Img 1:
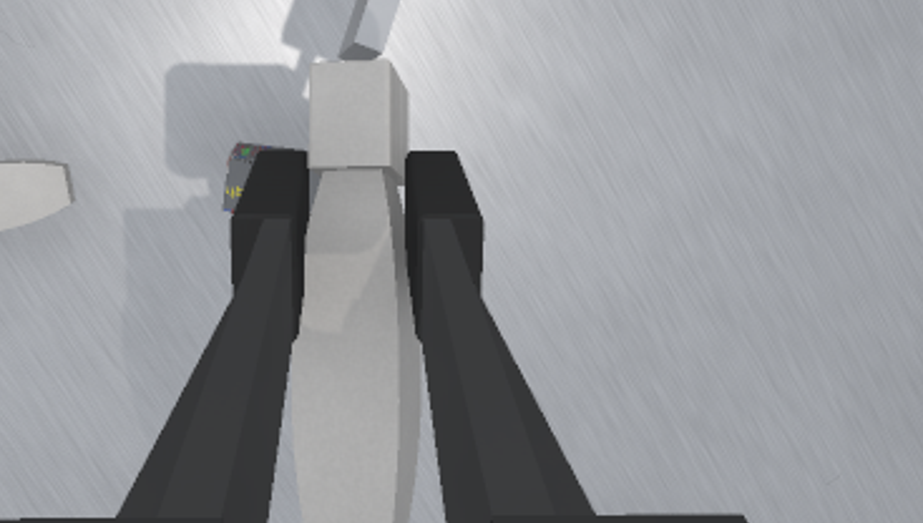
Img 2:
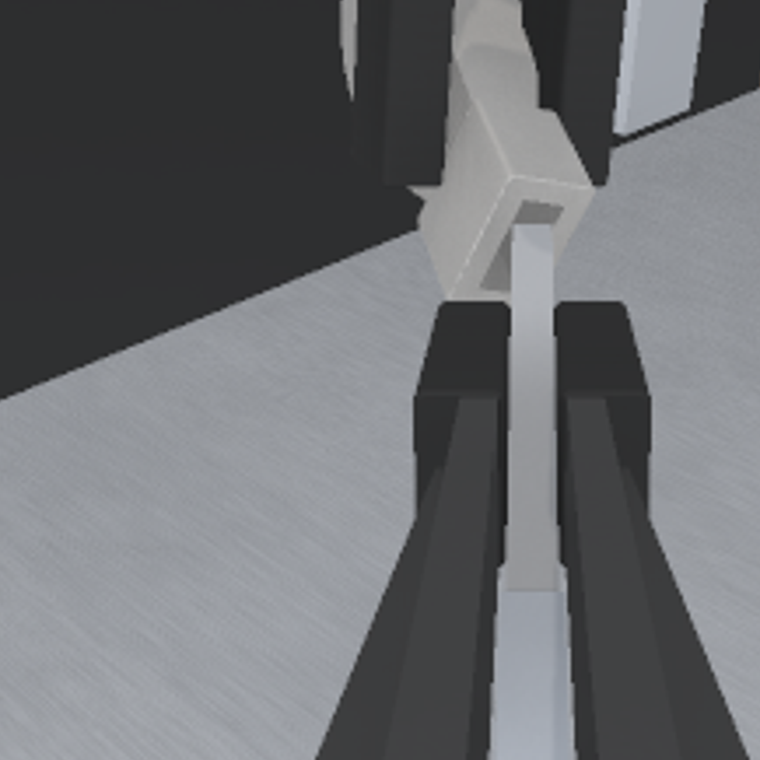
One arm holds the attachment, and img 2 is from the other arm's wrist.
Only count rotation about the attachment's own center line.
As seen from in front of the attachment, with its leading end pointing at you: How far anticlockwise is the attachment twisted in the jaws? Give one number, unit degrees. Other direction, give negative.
-11

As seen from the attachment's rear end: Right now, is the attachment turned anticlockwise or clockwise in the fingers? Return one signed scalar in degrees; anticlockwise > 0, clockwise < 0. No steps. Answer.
+11

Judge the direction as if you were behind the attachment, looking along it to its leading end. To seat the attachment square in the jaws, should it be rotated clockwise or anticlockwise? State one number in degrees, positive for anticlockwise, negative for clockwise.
-11

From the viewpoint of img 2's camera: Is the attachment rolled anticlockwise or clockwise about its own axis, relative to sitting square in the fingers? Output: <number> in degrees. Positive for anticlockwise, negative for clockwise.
-11
